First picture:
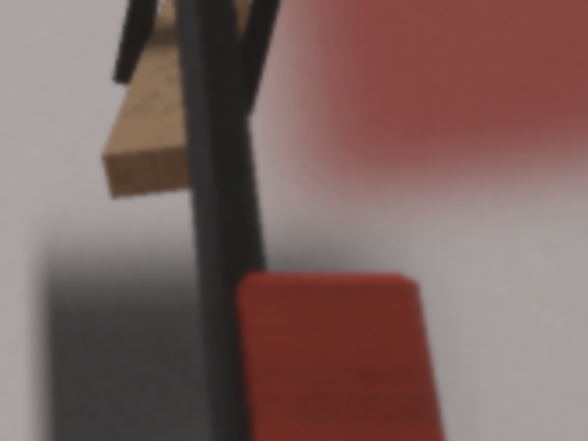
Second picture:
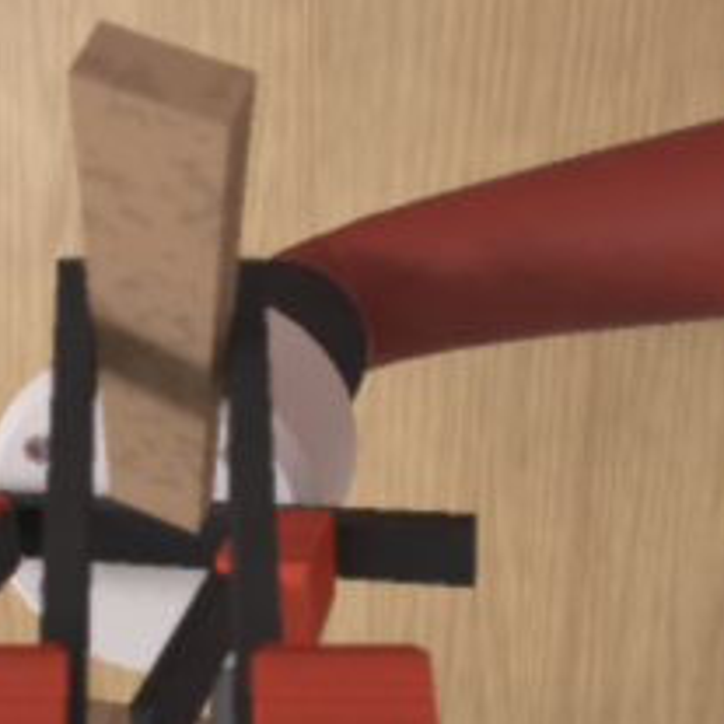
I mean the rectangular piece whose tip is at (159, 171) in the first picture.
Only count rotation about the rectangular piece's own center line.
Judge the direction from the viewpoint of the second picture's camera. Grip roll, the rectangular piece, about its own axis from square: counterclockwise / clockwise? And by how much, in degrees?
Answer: Clockwise, 24 degrees
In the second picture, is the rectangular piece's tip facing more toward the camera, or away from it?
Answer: Away
